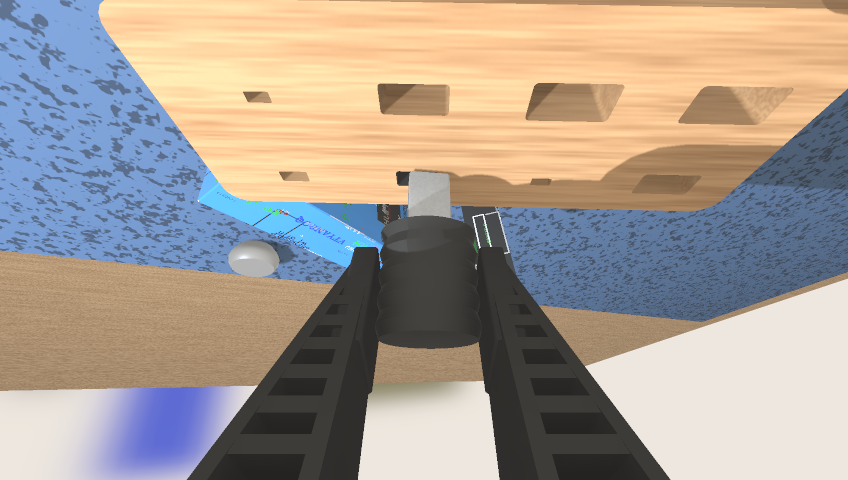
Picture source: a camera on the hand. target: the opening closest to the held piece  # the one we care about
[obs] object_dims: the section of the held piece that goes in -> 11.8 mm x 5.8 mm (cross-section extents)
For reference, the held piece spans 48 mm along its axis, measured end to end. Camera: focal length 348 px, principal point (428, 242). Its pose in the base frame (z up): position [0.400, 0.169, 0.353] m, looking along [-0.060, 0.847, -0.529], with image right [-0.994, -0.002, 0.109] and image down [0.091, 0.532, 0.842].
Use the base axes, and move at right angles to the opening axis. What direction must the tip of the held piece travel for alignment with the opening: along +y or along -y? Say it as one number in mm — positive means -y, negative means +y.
-1.8
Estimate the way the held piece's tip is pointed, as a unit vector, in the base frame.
[-0.11, -0.07, -0.99]
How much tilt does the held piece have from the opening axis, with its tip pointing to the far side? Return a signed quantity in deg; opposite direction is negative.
-4
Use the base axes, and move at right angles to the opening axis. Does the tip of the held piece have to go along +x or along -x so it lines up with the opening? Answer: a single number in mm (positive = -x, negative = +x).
-3.5
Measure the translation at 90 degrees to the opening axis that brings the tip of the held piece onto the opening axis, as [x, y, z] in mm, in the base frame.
[3.5, 1.8, -0.5]
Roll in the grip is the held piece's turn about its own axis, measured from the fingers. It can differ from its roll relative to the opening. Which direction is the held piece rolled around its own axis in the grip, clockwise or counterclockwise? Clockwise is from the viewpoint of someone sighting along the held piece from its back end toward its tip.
Clockwise
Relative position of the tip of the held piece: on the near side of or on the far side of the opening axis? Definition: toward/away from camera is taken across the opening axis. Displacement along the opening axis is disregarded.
Near side
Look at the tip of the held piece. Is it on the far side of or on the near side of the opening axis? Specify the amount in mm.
1.9 mm to the near side
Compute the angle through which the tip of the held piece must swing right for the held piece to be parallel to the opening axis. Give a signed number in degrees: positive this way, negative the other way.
2
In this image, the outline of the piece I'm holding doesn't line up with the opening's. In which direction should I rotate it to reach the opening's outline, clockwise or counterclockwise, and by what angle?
Counterclockwise, 6°.
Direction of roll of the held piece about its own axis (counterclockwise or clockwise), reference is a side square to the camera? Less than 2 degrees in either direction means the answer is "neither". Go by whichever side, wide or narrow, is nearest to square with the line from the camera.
Clockwise
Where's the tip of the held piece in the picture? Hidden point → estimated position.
(428, 178)
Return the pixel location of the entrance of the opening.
(417, 179)
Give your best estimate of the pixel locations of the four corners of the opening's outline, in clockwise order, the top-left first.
(396, 171), (437, 172), (436, 186), (398, 185)
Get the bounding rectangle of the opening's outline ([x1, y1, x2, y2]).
[396, 171, 437, 186]
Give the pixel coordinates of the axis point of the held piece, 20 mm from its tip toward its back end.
(428, 236)
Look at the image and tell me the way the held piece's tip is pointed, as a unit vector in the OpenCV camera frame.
[0.00, -0.88, 0.47]
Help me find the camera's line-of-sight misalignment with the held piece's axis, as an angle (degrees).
52
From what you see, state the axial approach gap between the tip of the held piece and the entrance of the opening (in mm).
1.1
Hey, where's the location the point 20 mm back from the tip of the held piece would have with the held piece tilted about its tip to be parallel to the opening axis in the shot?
(426, 233)
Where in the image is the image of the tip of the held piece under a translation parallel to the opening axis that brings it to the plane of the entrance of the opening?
(428, 175)
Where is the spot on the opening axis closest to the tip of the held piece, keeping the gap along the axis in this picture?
(416, 181)
